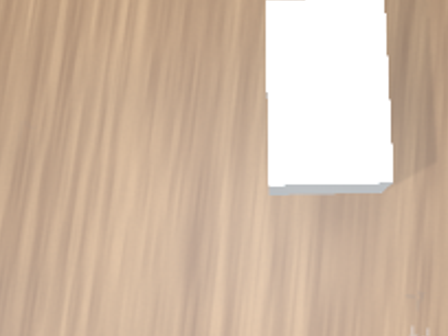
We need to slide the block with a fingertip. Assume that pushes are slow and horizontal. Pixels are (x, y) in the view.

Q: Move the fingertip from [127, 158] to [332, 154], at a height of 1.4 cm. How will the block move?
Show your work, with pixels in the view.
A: In the view, it goes mostly right.
The center of mass is at [325, 99]. Projected to the push's height, it's at [326, 95].
The push's line passes below the center of mass.
Pushing right, below the center of mass, turns it counterclockwise.
Answer: It slides, and turns counterclockwise by about 40° (seen from above).
